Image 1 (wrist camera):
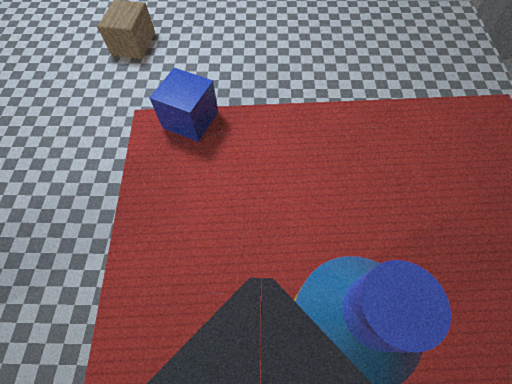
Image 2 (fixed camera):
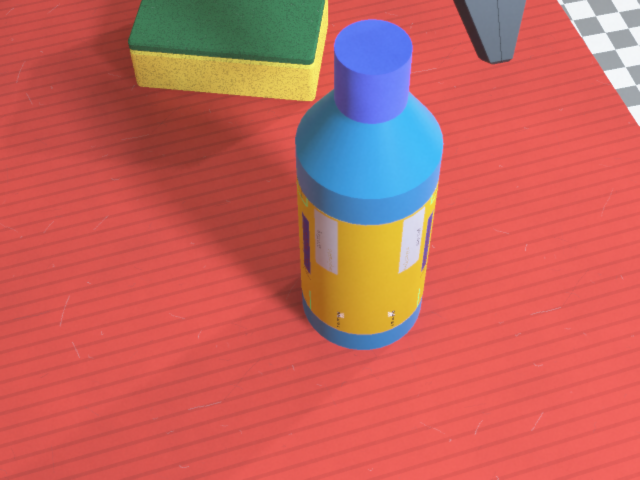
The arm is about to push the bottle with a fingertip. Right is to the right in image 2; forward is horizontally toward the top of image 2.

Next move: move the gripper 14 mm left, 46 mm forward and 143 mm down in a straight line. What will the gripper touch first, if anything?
Nothing
